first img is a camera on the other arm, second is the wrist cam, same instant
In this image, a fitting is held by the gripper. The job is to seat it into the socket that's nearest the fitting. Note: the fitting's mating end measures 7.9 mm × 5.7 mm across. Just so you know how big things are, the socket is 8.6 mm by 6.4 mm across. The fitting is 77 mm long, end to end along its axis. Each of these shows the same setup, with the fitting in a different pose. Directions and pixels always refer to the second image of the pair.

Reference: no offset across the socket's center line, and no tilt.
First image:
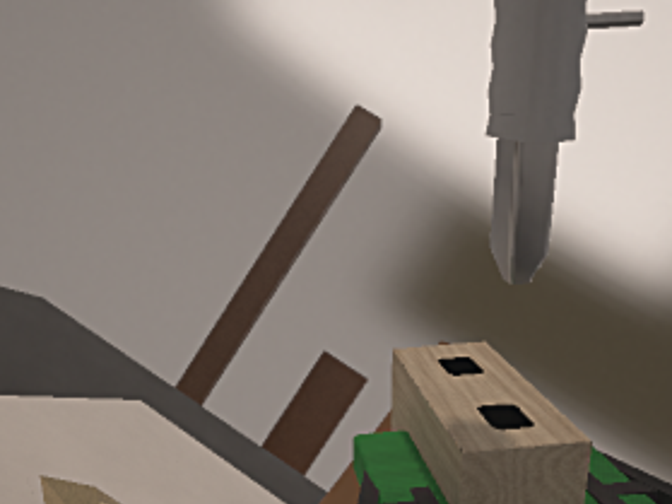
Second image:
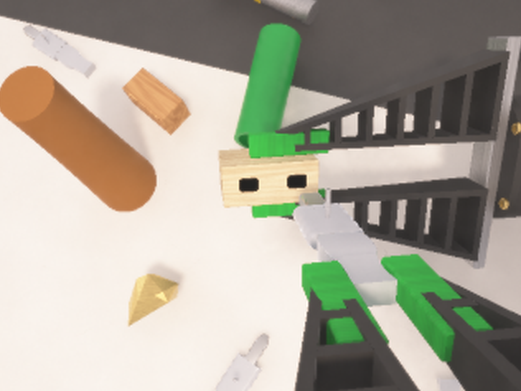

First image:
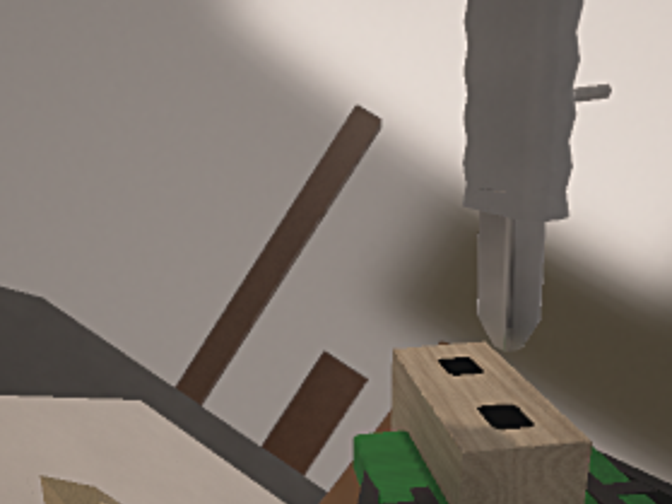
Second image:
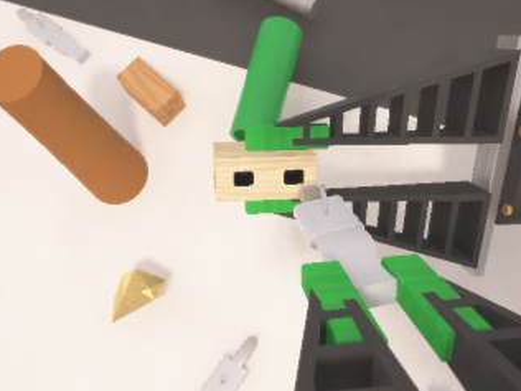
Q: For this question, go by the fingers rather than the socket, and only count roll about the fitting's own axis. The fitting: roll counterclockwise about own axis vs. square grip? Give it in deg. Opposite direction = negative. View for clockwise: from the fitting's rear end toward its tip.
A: 9.6
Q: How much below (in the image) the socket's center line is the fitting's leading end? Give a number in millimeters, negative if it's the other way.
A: 2
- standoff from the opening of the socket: 12 mm
